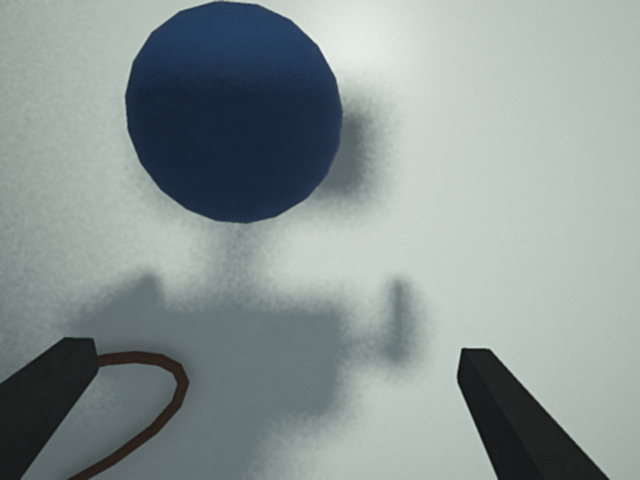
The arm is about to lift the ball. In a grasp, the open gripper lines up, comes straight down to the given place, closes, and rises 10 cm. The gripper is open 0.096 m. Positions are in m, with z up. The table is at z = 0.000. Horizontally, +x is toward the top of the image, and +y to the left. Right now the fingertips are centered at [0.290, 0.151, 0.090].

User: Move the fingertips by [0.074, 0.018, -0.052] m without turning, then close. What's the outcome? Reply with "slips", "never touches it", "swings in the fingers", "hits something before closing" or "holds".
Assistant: holds

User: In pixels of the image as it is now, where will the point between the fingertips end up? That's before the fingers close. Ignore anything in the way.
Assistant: [232, 64]

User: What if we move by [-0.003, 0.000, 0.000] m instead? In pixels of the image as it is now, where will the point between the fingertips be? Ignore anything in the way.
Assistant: [279, 366]

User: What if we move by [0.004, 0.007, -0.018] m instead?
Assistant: [262, 310]
